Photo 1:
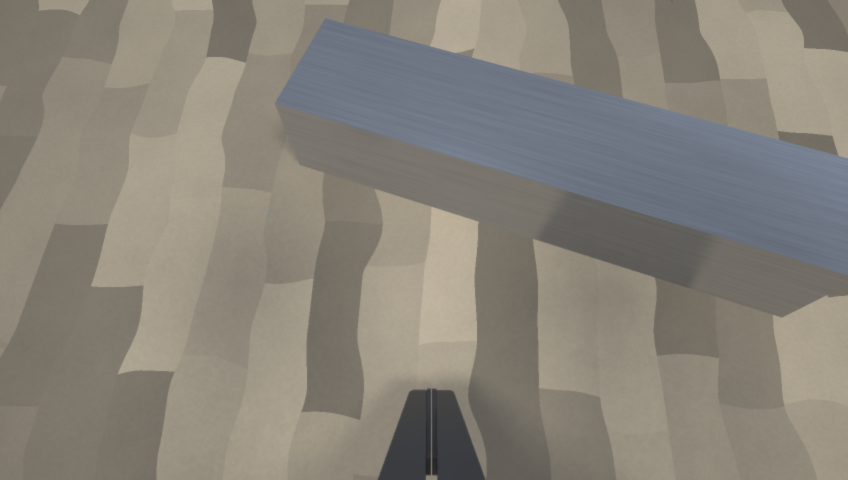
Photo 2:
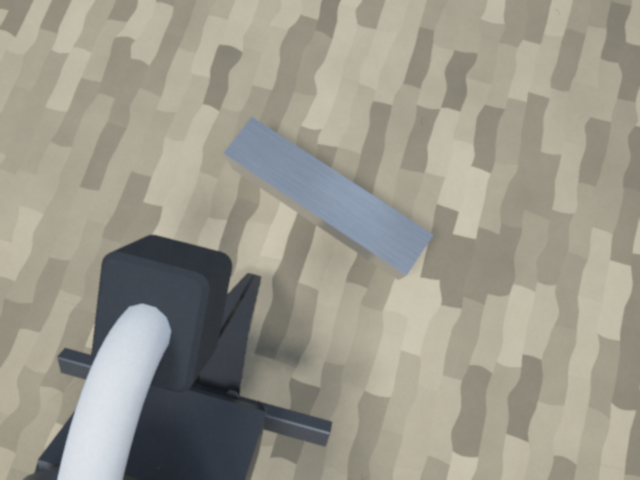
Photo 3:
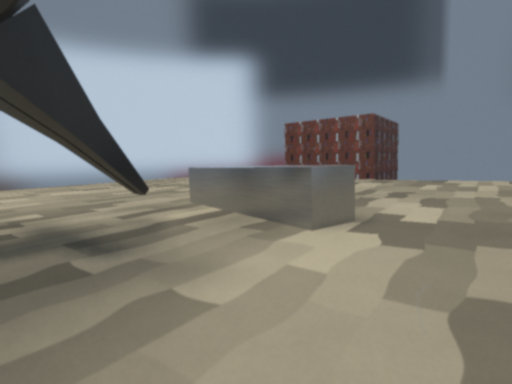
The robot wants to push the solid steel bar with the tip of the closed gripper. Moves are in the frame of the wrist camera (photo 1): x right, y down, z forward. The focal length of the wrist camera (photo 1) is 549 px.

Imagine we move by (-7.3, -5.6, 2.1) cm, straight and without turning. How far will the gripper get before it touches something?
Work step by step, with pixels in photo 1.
Path of the gripper's tip: (431, 396) to (124, 137)
Height above the table: 1.5 cm to 2.0 cm
Nothing is in the way.
Answer: All the way

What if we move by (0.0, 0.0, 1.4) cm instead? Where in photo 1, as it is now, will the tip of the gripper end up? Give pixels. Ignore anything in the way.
(430, 378)

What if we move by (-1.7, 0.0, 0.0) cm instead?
(348, 398)
